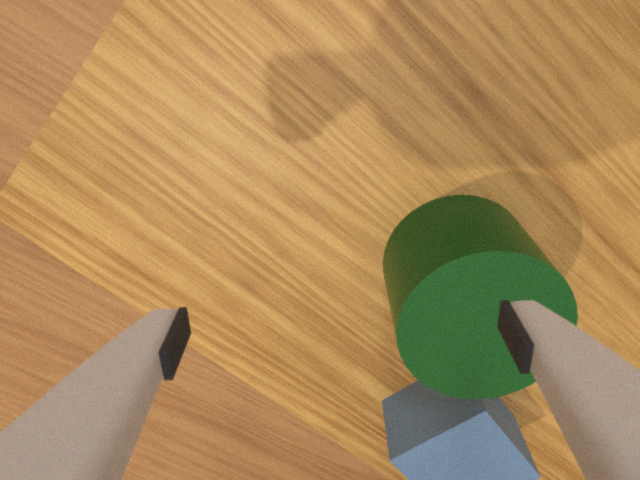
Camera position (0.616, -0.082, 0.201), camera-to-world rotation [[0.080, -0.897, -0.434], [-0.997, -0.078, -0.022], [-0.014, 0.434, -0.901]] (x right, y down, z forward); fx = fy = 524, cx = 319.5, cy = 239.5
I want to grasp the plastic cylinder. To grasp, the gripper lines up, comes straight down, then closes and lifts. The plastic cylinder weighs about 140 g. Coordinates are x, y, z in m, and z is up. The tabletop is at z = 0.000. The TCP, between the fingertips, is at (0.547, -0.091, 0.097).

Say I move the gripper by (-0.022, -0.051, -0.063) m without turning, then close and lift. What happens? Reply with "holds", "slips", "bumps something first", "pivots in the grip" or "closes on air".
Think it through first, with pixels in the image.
Open fingertips: (372, 280) and (573, 275)
Their height above the table: 0.033 m
Way in: clear.
The fingers overlap it by 0.017 m from their tips.
Width at the pads: 0.059 m
Once gripped, the pads press on it about 15° from head-on.
Weight: about 140 g
Center of mass: (468, 292), 0.011 m horizontally from the middle of where it's gripped
The pads can hold that.
Answer: holds

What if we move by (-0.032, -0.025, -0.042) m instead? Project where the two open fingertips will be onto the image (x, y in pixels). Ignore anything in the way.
(296, 331) and (513, 327)

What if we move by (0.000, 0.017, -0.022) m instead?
(145, 269) and (411, 263)

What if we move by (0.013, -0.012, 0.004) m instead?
(237, 285) and (571, 277)

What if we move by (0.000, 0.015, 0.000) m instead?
(125, 314) and (433, 308)
